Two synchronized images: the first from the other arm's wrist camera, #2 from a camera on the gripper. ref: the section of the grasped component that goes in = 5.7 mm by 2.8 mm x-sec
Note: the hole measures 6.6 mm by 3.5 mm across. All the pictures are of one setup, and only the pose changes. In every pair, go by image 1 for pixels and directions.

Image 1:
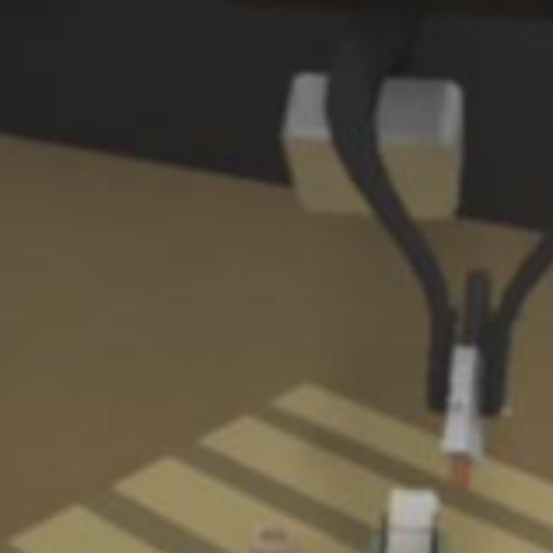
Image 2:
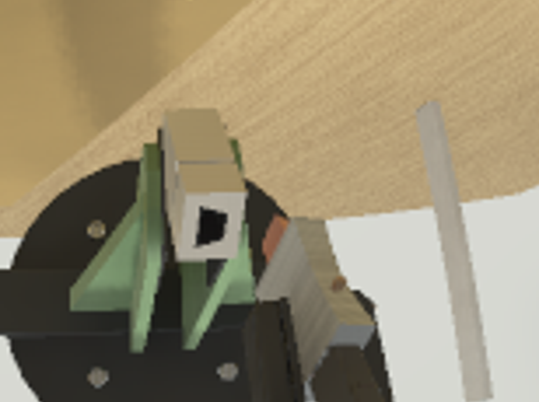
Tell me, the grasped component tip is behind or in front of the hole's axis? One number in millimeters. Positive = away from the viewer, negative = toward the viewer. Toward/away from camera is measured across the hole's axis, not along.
0.2

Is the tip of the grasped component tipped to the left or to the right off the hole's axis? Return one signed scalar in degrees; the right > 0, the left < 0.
-2

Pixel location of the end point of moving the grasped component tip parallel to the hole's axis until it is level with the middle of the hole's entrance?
[457, 498]

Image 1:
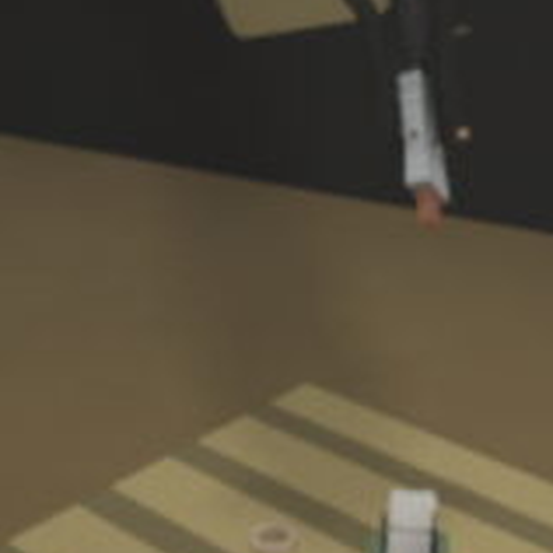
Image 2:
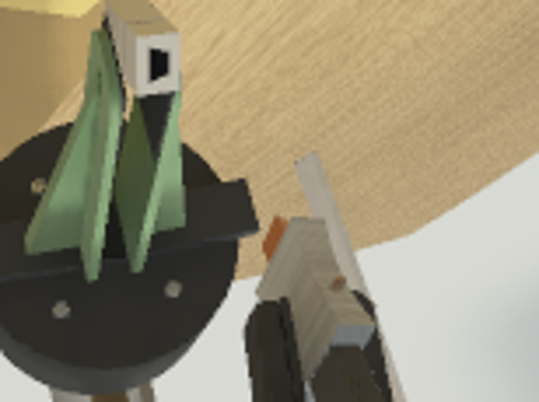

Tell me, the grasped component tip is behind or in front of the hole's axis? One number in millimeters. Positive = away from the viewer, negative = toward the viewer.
-4.1

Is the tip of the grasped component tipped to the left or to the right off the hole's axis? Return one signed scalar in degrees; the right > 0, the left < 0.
9

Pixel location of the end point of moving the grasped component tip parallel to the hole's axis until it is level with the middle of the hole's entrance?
[412, 492]
